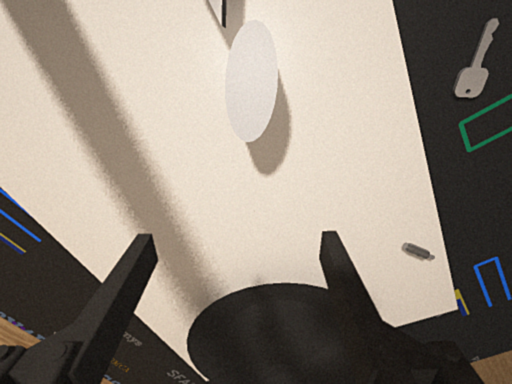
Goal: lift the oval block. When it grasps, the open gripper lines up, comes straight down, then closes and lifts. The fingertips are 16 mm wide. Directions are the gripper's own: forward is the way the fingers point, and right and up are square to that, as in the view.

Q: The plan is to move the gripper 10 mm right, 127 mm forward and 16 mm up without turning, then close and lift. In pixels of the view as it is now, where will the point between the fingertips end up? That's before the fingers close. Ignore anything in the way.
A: (258, 133)

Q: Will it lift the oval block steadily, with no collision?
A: No
